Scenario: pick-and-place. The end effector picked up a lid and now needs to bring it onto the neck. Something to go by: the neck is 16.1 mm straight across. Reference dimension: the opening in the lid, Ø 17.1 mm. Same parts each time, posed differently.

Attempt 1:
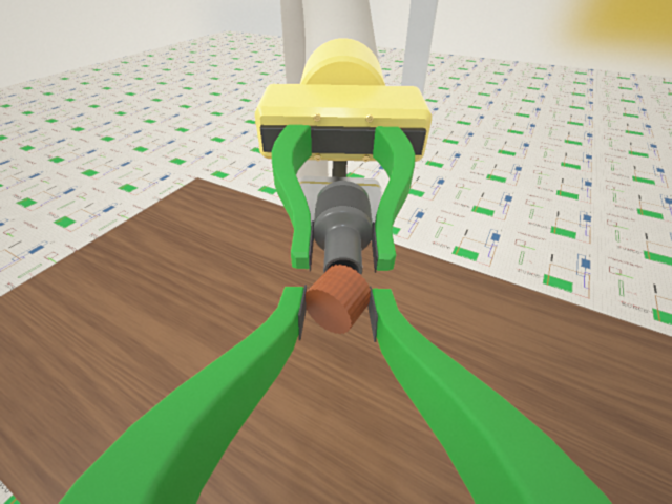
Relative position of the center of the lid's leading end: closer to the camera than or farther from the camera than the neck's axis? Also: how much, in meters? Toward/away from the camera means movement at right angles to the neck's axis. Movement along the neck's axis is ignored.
Farther, 0.0011 m
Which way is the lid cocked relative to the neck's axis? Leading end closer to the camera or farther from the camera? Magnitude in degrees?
Farther, 6°

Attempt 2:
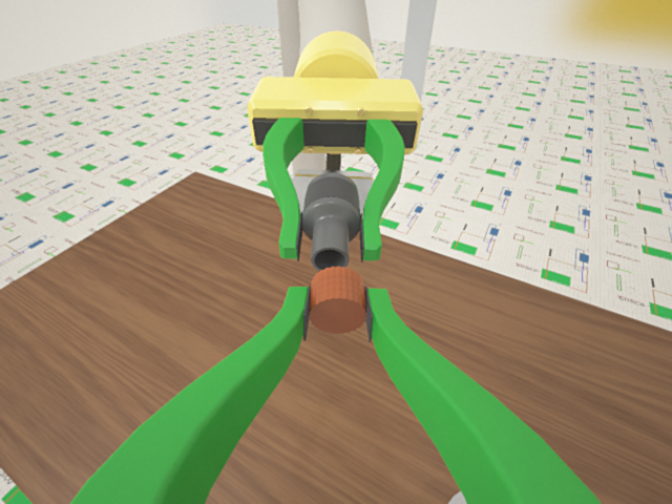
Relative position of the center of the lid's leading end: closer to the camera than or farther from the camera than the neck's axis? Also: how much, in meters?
Farther, 0.0014 m
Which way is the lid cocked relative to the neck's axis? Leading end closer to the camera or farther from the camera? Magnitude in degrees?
Farther, 3°

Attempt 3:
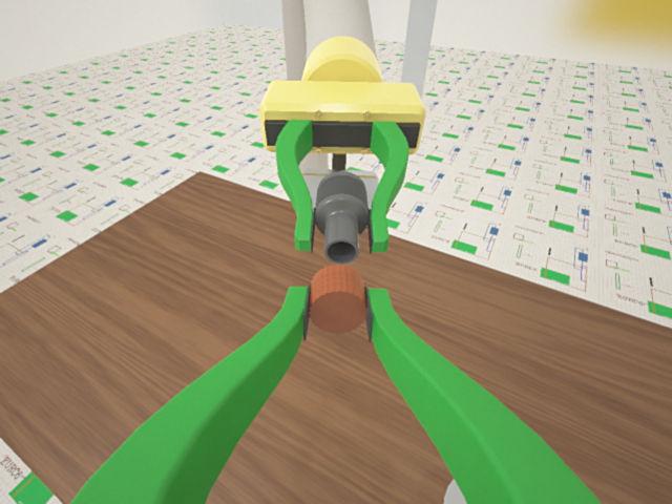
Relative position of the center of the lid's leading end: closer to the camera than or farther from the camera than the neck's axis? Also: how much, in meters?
Closer, 0.0040 m
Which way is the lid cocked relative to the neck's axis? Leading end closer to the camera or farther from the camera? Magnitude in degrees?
Farther, 11°

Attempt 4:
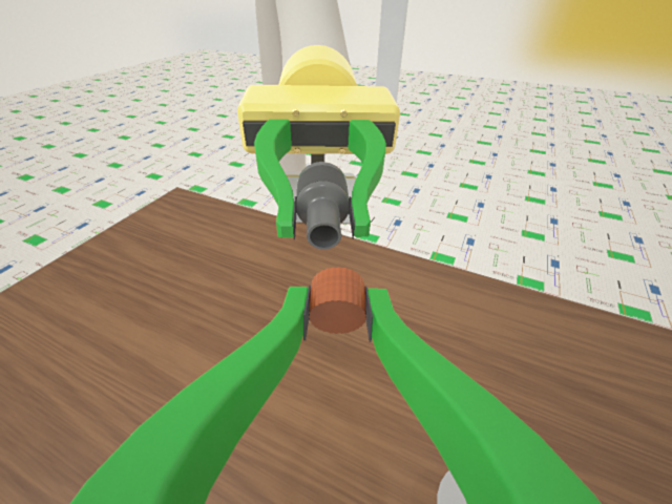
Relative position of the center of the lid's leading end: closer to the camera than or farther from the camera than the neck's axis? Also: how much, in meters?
Farther, 0.0019 m
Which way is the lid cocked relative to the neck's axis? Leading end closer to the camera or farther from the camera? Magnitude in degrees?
Closer, 3°

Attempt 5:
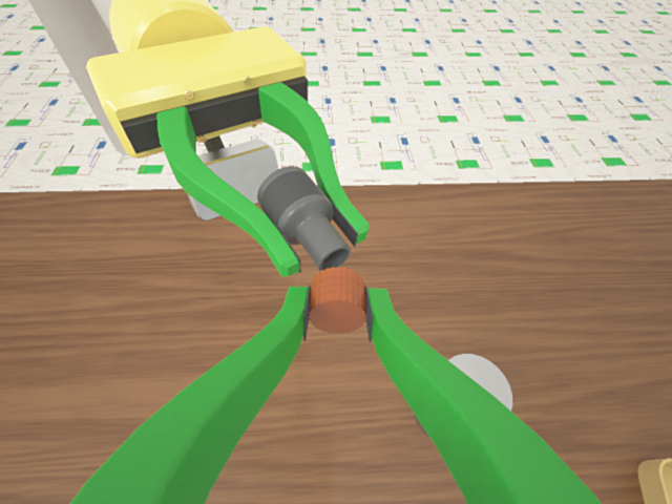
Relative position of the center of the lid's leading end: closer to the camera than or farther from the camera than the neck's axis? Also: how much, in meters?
Closer, 0.0031 m
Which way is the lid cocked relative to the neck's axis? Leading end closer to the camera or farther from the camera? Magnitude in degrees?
Farther, 24°

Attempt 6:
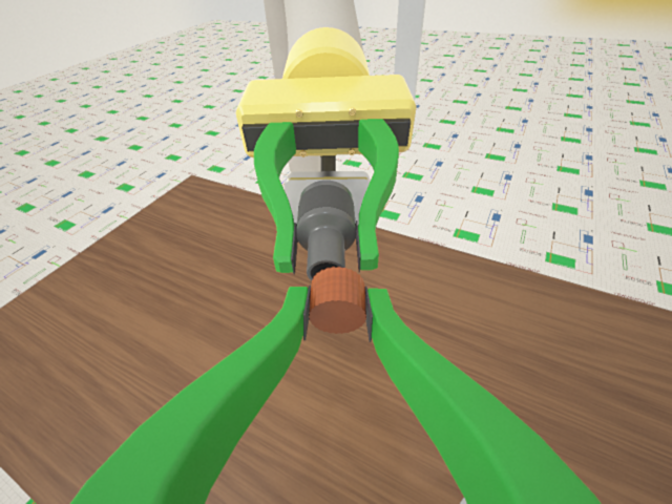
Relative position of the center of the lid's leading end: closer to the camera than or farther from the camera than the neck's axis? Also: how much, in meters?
Closer, 0.0001 m
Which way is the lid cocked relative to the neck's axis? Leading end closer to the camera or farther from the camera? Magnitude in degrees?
Farther, 1°

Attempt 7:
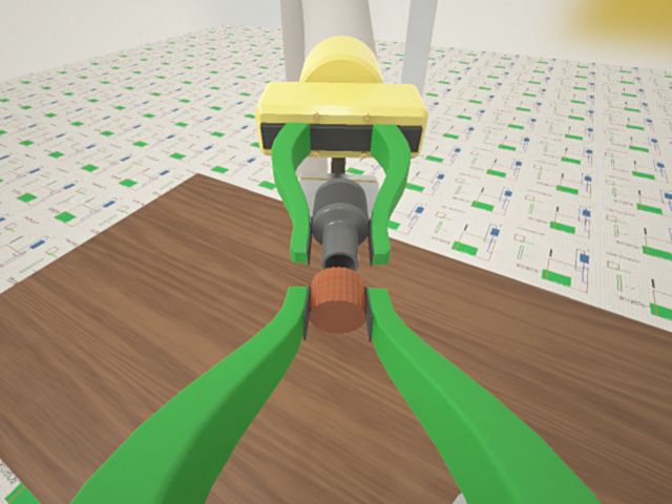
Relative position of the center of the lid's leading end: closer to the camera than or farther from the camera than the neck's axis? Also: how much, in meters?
Closer, 0.0024 m
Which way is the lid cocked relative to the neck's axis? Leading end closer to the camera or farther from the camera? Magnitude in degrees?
0°

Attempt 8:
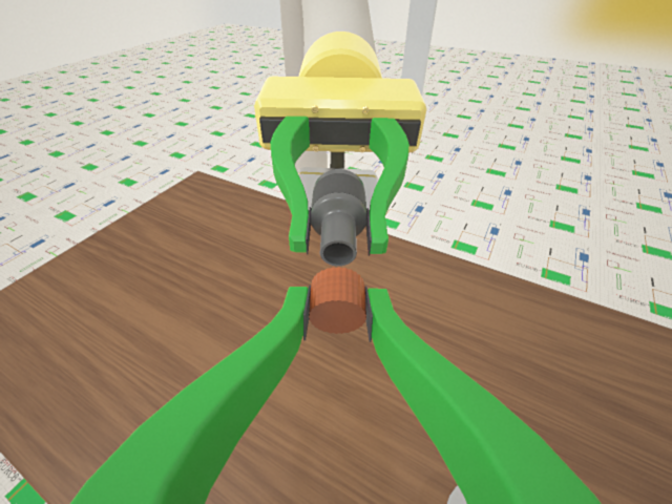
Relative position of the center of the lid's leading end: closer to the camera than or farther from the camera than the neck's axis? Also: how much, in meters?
0.0000 m
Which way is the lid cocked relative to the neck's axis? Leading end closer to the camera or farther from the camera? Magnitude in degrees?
0°
